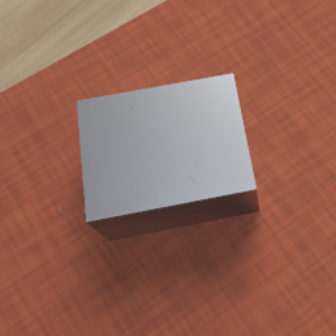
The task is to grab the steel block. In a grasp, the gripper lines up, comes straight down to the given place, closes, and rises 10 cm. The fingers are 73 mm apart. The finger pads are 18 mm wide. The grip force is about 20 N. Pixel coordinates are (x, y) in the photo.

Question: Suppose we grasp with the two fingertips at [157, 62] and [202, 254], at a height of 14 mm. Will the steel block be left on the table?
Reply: No.
